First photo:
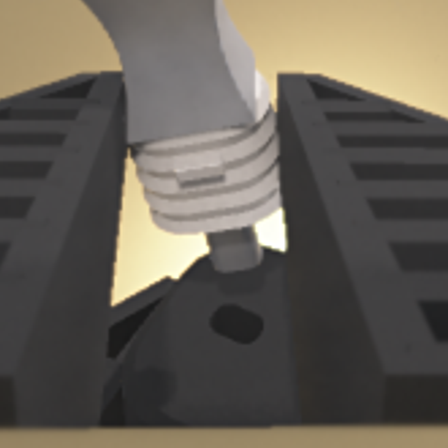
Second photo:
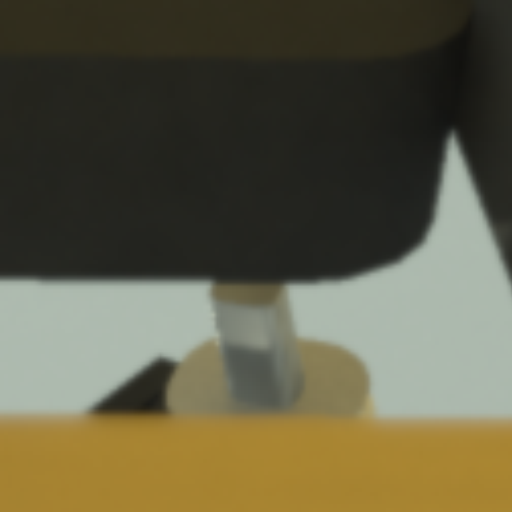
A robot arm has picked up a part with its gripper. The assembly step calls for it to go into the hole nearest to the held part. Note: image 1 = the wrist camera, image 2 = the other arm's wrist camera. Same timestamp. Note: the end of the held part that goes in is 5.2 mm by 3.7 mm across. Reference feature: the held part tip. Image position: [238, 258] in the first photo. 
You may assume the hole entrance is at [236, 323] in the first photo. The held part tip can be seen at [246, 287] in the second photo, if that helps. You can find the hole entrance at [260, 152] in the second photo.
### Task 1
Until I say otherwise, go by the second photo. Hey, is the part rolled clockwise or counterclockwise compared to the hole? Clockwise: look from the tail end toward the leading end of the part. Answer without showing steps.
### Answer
Counterclockwise

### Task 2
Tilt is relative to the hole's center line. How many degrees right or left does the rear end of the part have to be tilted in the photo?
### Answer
14° left.

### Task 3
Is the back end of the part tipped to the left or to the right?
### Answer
right

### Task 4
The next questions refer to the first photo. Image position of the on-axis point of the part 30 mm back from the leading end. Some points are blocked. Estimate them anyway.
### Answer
[168, 15]

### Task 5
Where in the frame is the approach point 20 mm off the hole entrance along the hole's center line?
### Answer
[241, 200]

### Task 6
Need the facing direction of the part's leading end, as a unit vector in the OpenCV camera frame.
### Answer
[0.19, 0.76, 0.62]

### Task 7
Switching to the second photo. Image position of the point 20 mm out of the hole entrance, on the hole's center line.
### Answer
[231, 389]

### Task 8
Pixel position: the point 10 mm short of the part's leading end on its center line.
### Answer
[269, 397]

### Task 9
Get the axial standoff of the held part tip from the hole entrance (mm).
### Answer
11.0 mm

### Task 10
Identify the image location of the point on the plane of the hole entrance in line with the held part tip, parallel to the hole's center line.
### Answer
[263, 152]

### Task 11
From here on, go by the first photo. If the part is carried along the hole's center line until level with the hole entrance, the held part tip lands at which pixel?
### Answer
[235, 322]

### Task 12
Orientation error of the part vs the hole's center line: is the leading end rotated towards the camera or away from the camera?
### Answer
Towards

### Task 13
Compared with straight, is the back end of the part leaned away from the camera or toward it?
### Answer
Away from the camera
